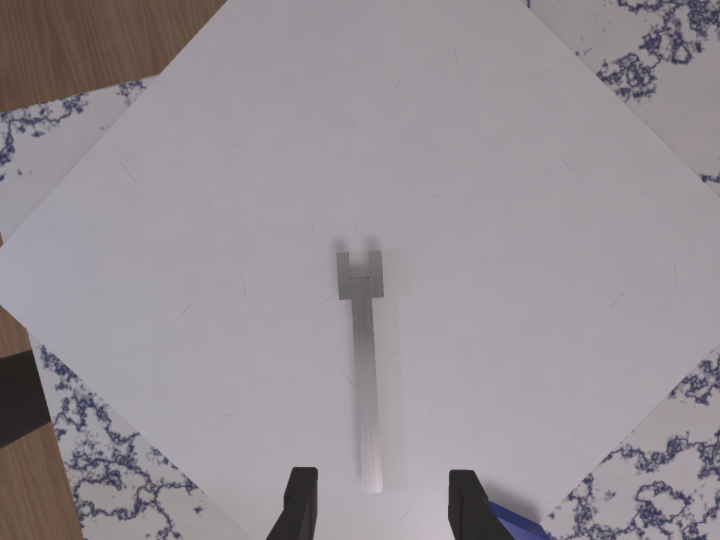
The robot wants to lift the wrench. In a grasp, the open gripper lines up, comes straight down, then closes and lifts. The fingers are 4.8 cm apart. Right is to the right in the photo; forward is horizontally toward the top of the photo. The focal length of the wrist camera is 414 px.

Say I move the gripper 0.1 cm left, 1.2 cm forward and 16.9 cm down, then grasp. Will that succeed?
Yes

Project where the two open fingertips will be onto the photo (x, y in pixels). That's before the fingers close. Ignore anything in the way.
(338, 351) and (400, 352)

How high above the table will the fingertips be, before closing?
0.4 cm
